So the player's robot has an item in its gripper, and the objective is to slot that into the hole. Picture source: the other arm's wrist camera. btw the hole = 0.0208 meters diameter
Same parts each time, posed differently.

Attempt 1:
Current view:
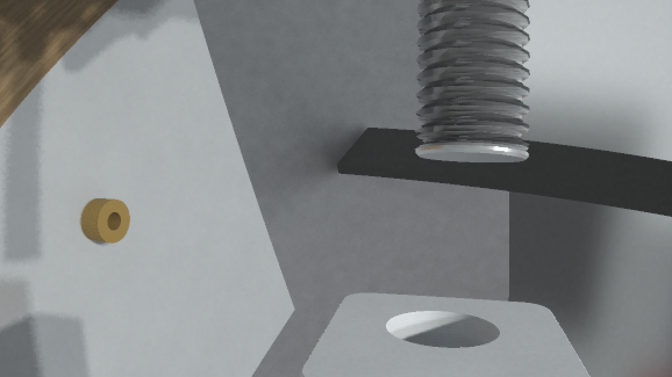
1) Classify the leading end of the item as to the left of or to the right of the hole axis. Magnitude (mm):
3 mm right
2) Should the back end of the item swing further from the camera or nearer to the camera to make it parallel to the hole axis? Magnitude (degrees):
7 degrees nearer

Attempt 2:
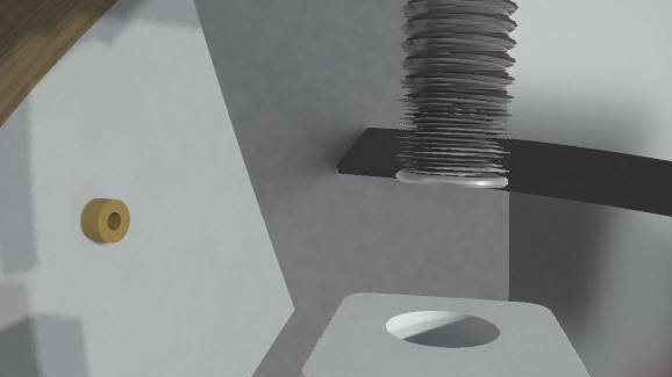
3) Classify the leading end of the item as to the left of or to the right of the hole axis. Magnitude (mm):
0 mm
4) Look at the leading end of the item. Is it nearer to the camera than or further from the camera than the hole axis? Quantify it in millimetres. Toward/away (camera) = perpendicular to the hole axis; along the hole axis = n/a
0 mm
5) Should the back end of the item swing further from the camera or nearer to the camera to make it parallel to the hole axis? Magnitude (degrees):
0 degrees
